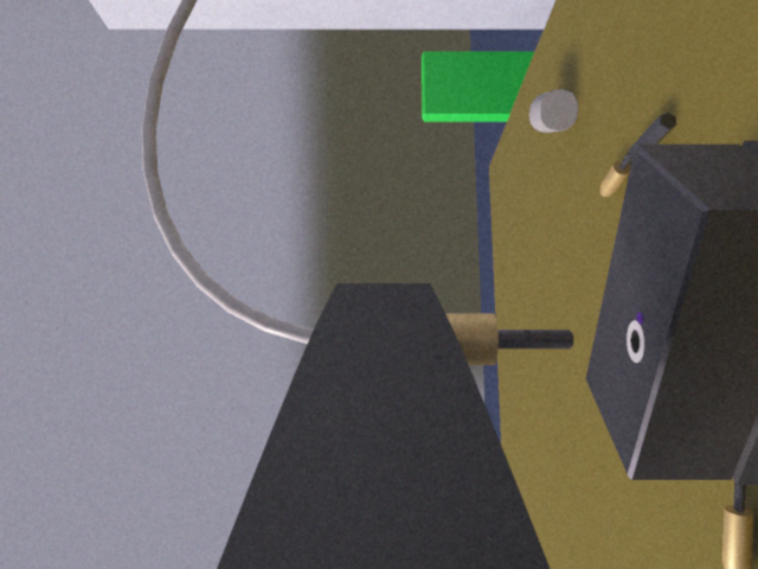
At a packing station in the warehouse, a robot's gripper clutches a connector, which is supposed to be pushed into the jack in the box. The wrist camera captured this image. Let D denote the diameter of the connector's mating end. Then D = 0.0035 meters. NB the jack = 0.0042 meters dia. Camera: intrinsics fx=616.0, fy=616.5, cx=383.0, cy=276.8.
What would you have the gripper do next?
Shift the connector 3.6 mm toward the viewer. Then slide it straight in.
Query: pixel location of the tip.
x=571, y=339
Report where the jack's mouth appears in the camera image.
x=635, y=341
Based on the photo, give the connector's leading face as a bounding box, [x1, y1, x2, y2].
[569, 332, 574, 346]
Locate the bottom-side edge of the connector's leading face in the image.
x=572, y=346
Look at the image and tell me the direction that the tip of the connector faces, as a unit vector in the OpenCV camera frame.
[1.00, 0.00, 0.00]
